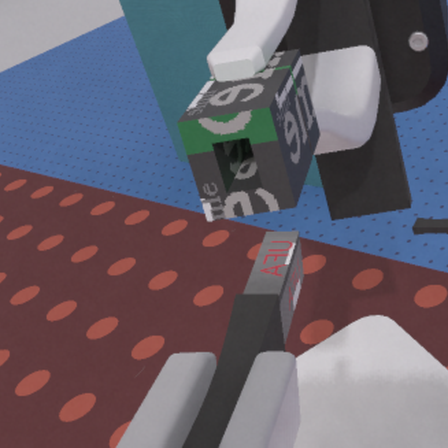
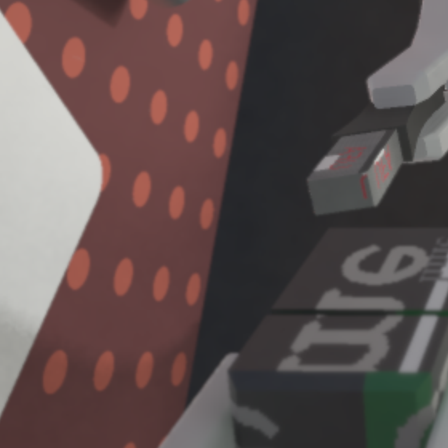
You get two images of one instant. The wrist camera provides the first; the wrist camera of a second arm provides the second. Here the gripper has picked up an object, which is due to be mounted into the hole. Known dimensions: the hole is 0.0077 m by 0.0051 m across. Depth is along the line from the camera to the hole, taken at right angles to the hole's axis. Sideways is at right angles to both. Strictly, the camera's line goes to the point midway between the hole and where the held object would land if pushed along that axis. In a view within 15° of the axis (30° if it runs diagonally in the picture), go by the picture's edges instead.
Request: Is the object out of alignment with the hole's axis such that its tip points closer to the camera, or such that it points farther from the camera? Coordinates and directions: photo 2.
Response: closer
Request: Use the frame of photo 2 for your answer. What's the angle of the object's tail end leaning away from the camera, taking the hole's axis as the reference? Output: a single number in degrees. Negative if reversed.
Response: +2
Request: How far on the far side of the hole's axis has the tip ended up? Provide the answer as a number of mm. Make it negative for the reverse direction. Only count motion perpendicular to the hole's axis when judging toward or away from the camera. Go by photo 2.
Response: -0.4
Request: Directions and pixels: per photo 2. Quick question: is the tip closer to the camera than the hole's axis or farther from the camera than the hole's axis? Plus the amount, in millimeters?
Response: closer, 0.4 mm
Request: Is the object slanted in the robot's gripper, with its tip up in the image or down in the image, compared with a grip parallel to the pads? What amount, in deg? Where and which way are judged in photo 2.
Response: 0 deg
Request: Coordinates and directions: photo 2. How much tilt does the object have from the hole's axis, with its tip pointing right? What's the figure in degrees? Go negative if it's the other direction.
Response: +1
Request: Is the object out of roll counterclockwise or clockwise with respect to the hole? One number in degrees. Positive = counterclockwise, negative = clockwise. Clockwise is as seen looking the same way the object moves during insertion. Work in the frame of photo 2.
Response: -9
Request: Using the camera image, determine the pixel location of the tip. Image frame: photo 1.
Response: (285, 252)
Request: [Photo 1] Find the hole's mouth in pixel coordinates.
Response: (237, 165)
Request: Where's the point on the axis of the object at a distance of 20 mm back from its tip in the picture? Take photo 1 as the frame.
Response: (247, 370)
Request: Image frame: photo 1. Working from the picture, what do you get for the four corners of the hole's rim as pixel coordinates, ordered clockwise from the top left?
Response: (211, 143), (248, 137), (263, 187), (226, 193)
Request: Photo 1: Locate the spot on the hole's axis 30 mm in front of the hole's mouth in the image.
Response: (163, 309)
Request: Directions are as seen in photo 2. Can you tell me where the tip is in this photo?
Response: (341, 193)
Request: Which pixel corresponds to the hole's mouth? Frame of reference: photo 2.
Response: (409, 286)
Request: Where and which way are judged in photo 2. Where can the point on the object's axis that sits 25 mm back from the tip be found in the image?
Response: (393, 118)
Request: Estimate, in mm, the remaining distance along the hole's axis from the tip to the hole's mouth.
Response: 8.4 mm
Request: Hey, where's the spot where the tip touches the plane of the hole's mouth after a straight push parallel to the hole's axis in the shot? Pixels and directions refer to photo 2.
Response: (314, 229)
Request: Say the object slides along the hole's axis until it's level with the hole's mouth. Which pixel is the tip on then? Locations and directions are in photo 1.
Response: (297, 217)
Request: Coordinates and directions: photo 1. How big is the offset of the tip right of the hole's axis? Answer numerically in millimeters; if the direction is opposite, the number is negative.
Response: +10.1
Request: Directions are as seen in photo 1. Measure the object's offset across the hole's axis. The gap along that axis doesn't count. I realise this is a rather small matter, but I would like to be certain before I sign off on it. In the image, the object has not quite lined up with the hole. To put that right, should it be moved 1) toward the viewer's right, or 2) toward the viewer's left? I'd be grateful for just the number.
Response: 2
